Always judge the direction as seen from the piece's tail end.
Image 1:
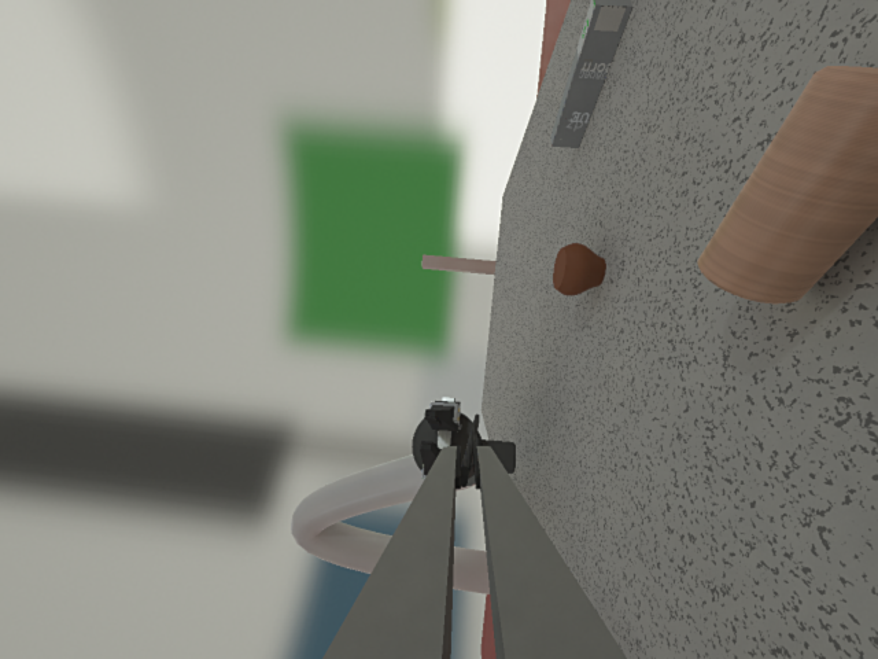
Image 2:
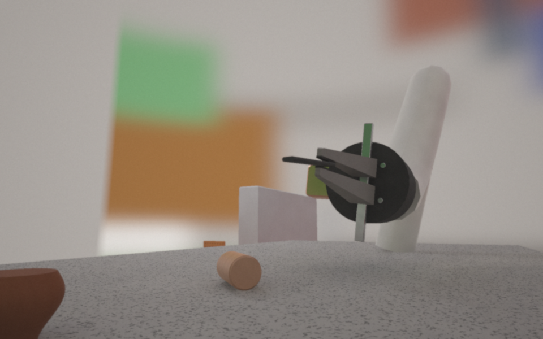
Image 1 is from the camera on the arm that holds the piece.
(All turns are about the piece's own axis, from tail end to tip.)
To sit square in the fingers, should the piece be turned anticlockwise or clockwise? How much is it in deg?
anticlockwise, 7°
